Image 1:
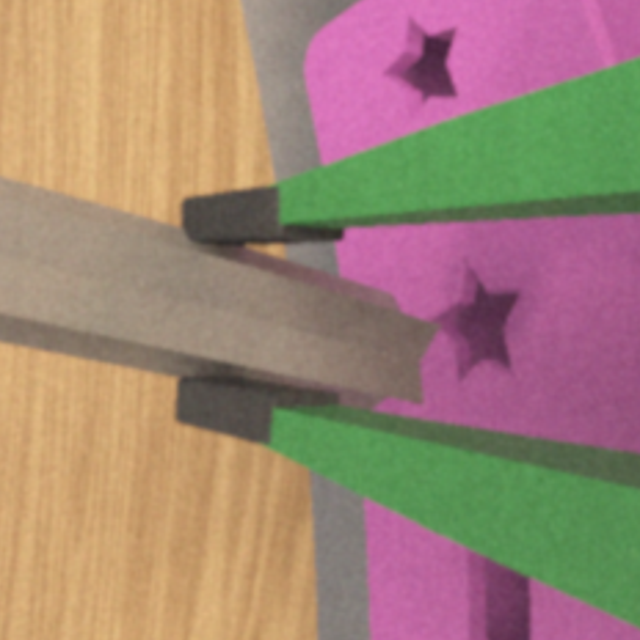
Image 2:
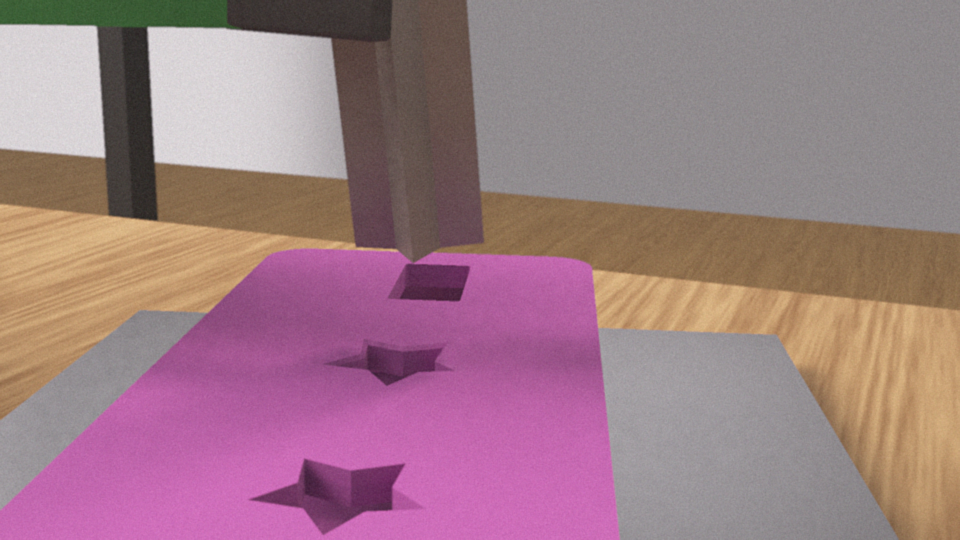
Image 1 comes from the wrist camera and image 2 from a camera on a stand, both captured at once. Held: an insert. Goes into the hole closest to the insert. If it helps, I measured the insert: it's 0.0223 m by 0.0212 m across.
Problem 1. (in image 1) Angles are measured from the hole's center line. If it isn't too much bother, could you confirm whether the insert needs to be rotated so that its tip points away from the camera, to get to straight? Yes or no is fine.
No
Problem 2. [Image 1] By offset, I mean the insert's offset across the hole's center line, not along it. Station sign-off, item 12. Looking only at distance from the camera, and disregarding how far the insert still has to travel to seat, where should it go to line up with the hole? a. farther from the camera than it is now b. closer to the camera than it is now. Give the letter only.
b
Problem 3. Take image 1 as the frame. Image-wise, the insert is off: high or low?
Low
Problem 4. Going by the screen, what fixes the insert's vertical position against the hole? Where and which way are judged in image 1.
Bring it higher
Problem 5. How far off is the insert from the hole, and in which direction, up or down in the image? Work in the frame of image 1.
5.8 mm down
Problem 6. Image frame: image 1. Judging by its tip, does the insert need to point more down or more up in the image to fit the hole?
up
